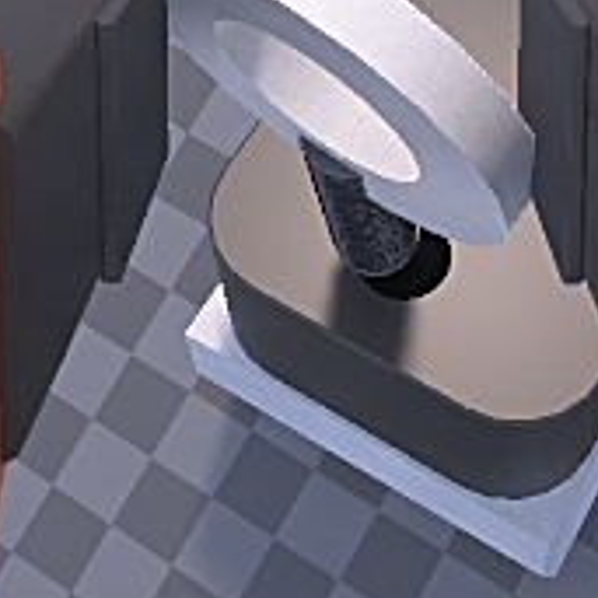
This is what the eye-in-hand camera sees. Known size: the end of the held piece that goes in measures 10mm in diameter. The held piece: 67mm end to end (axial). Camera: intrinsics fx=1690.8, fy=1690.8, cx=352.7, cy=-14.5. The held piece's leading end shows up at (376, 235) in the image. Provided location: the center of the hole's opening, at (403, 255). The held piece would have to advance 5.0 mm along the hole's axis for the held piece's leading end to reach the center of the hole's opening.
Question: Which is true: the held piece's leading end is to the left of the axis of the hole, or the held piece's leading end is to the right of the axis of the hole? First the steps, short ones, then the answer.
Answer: Tip at (376, 235), hole at (403, 255)
Gap along the axis ≈ 5.0 mm
Pushed straight in, it lands at (377, 254)
Its miss has a component of 25.9 px to the left
Scale that way ≈ 8.72 px/mm
Offset = 25.9 / 8.72 = 3.0 mm
Answer: left
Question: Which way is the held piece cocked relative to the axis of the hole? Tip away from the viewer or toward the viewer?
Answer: away
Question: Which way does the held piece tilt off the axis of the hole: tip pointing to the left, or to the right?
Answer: right
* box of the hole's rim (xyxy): [355, 212, 451, 299]
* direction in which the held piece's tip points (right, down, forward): [0.09, 0.43, 0.90]
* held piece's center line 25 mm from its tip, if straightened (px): (369, 125)
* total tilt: 9 deg
